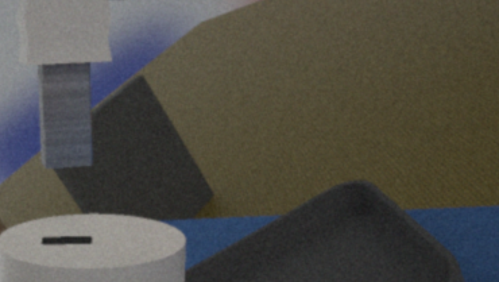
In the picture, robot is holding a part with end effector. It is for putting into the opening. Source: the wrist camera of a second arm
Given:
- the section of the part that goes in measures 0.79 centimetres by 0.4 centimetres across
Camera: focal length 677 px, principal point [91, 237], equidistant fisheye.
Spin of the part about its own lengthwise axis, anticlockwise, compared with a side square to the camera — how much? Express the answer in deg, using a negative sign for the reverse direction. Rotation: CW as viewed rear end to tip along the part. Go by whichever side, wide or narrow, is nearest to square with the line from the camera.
10
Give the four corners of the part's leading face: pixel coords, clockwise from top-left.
[41, 164], [87, 160], [93, 165], [45, 169]
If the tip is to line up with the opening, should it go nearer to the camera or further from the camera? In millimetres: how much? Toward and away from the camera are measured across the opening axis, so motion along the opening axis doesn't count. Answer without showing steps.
5.0 mm further
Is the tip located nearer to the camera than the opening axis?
yes
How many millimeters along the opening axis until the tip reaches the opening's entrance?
14.4 mm
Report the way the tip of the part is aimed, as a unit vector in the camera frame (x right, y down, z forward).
[0.02, 0.95, 0.32]
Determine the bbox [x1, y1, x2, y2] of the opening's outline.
[40, 235, 92, 244]
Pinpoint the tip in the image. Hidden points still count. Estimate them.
[66, 164]
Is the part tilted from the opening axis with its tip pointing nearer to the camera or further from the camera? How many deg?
3° further
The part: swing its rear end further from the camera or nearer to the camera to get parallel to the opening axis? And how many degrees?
3° further
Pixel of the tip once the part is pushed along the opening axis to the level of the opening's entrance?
[68, 248]
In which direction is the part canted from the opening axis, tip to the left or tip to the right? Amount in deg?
1° right
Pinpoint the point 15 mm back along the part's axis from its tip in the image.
[63, 73]
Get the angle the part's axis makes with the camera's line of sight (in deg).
77
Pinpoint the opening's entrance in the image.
[67, 240]
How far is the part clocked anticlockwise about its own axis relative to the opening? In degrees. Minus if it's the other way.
12
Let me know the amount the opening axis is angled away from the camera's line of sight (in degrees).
73
